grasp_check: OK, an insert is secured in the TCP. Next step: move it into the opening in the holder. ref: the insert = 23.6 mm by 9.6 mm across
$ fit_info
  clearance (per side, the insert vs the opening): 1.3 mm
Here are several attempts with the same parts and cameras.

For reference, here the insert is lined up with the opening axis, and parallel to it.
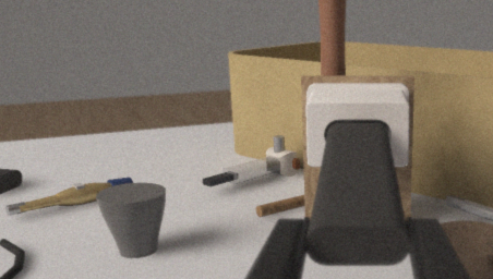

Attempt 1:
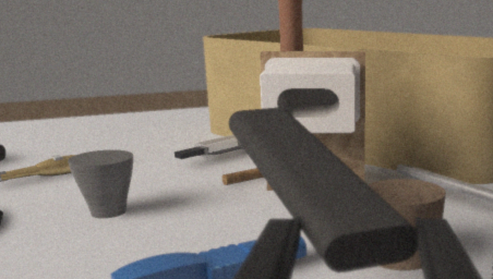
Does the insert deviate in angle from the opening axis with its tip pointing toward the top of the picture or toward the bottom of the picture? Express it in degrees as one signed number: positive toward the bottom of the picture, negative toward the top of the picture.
-4.1

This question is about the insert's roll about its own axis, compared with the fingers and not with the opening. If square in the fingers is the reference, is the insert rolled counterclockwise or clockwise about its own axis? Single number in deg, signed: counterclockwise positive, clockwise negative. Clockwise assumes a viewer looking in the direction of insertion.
-0.8

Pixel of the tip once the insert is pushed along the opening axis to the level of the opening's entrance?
[271, 105]

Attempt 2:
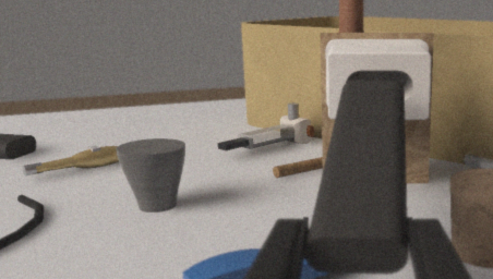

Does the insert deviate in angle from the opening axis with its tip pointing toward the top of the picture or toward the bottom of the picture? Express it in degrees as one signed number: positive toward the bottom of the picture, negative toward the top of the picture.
-10.0

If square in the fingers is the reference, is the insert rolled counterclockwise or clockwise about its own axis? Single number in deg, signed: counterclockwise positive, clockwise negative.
0.3

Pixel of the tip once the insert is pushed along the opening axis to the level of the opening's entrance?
[372, 89]

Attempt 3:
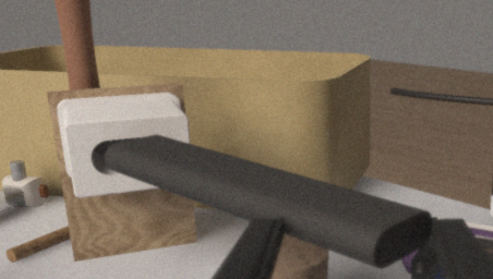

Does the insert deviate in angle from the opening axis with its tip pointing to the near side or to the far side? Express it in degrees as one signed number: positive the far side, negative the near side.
-8.4

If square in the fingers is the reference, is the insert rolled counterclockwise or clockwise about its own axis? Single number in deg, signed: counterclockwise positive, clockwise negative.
-0.9

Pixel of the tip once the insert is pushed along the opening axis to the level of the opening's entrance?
[135, 148]

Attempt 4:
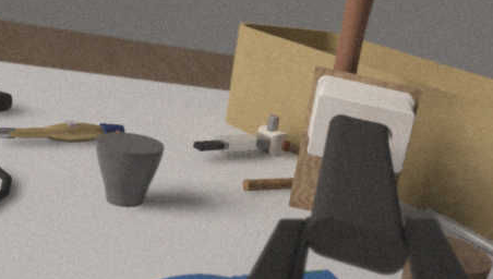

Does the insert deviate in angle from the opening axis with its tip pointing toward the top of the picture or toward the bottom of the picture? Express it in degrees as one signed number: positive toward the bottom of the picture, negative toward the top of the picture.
0.0

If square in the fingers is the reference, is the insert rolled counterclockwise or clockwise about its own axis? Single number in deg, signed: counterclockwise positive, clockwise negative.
-18.6

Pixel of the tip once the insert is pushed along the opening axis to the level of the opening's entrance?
[358, 126]

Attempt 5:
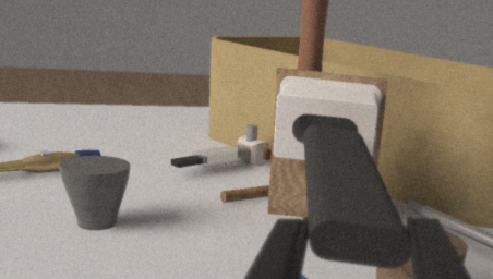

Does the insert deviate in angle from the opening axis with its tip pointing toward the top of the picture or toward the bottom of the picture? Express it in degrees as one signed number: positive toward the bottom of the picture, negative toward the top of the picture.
1.0

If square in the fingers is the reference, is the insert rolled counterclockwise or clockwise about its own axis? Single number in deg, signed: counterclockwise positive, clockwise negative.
-10.7

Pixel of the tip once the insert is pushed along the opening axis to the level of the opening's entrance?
[334, 136]

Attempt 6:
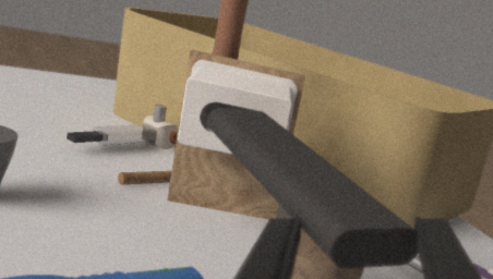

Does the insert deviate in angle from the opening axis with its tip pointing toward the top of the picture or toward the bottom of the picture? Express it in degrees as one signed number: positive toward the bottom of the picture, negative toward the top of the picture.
-3.5

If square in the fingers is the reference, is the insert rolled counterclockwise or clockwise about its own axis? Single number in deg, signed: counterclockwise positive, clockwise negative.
-11.2

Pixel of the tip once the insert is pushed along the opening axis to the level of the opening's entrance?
[240, 117]
